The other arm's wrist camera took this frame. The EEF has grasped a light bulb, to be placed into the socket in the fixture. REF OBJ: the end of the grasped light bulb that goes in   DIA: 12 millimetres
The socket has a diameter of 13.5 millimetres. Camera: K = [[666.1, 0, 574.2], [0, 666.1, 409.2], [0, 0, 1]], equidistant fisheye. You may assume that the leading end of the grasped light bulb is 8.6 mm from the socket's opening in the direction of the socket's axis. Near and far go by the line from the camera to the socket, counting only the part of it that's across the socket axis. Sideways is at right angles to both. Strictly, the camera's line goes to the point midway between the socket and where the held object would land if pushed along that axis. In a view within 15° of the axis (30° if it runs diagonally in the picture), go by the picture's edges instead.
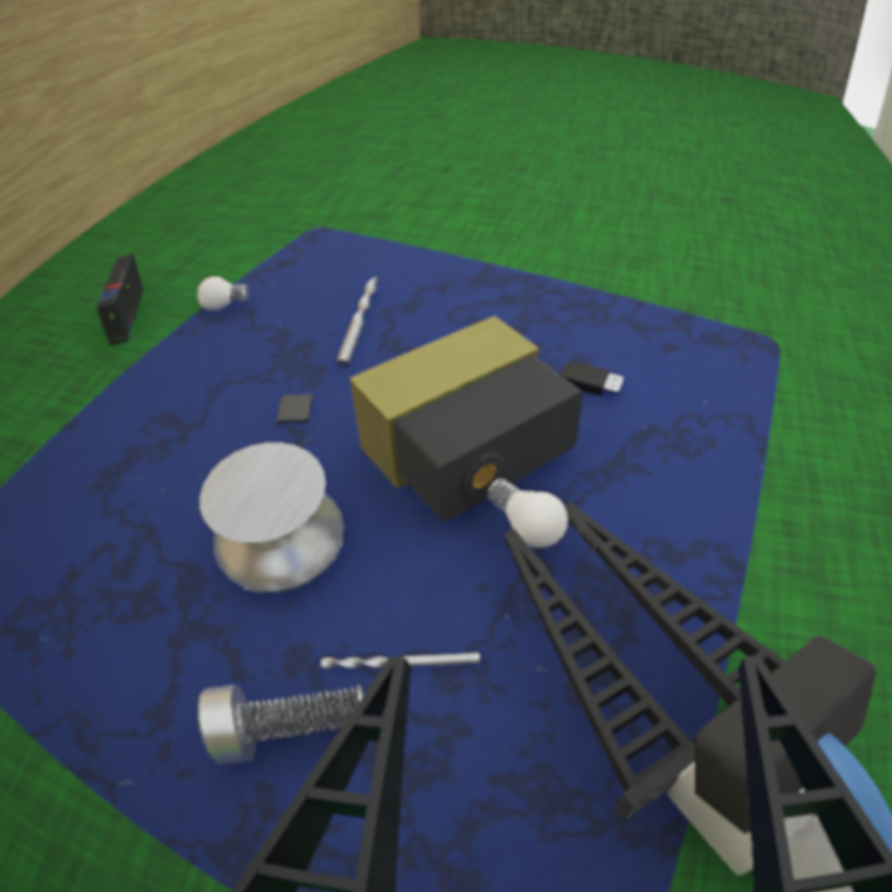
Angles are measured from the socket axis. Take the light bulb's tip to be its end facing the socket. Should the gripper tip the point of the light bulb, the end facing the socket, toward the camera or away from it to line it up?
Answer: Away from it

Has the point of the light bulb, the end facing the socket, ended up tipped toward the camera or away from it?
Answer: Toward the camera

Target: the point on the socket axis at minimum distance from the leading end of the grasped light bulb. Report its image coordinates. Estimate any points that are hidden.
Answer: [495, 487]

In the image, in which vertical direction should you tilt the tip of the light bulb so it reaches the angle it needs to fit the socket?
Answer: Up

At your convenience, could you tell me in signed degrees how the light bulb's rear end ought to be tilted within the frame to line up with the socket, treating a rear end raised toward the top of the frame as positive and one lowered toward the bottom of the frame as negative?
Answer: -7°

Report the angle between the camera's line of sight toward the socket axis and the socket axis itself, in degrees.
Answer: 58

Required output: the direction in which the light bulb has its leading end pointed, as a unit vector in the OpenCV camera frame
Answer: [-0.78, -0.47, 0.41]

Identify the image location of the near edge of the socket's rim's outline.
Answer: [478, 470]

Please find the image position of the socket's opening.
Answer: [484, 476]

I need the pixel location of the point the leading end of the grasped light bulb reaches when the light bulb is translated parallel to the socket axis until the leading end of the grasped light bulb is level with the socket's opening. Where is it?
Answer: [484, 478]

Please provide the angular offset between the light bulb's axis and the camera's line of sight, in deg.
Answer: 64

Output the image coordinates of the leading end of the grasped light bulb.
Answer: [495, 489]

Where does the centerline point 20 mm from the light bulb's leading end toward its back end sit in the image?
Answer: [528, 512]
